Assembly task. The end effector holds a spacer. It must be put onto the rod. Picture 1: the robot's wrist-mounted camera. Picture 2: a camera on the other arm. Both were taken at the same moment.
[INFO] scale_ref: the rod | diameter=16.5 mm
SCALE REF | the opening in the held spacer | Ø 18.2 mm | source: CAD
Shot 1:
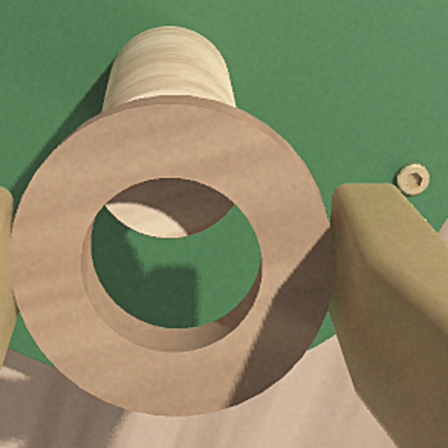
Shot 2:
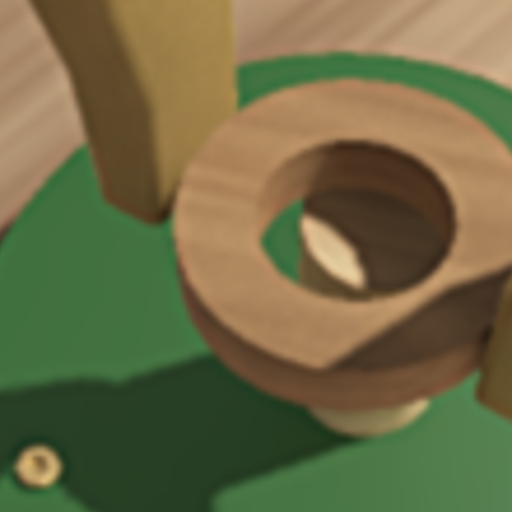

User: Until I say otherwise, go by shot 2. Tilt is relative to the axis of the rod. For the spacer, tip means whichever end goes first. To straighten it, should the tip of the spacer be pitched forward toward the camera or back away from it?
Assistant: The tip should be pitched back away from the camera.

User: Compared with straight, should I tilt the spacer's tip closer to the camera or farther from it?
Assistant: Farther from the camera.

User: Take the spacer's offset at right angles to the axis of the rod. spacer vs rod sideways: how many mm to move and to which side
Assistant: 2.7 mm, right

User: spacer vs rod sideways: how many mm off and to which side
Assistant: 2.7 mm, left

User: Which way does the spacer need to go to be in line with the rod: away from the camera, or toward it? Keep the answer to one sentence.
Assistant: It needs to go away from the camera.
